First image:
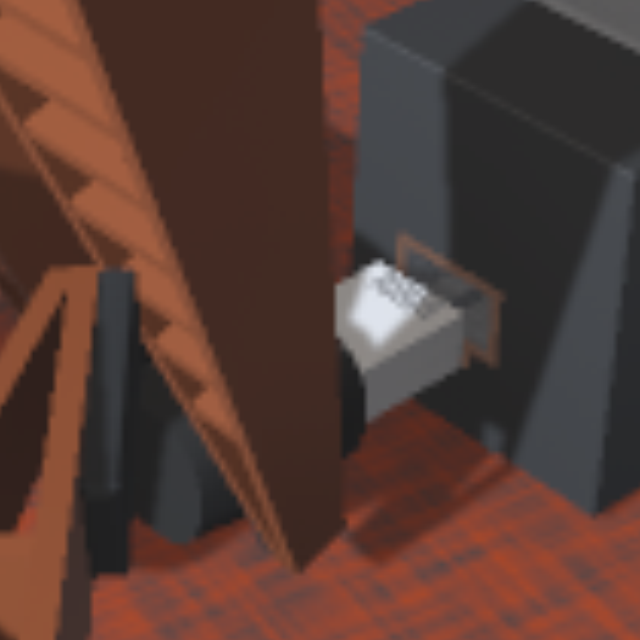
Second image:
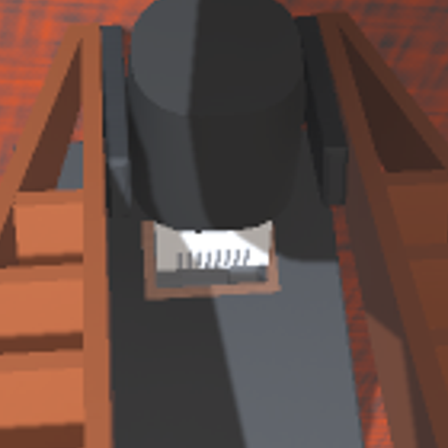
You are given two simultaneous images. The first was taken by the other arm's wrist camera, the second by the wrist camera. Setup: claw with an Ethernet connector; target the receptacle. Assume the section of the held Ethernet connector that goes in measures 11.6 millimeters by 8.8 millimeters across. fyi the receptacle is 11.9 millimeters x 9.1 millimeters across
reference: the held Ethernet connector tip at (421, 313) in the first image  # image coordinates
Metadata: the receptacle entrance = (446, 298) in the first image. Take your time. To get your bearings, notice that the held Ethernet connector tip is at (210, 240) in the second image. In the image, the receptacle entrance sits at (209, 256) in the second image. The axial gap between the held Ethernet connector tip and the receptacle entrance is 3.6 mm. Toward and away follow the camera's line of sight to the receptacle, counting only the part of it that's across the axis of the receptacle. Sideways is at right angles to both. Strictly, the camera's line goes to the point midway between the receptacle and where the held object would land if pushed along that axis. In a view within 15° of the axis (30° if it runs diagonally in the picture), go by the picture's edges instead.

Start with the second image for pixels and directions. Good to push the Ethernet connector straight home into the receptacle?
Yes. It's lined up and straight, so slide it straight in.
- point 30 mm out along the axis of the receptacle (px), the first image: (220, 425)
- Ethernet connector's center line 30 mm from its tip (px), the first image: (190, 442)
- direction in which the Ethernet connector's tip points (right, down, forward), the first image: [0.69, -0.35, 0.63]
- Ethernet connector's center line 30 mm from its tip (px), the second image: (215, 83)
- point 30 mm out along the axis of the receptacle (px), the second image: (215, 105)
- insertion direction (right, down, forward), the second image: [-0.01, 0.62, 0.79]
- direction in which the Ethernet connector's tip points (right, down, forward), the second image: [-0.01, 0.62, 0.78]
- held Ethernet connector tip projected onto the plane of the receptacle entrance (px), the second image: (209, 256)
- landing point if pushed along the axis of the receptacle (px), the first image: (446, 298)
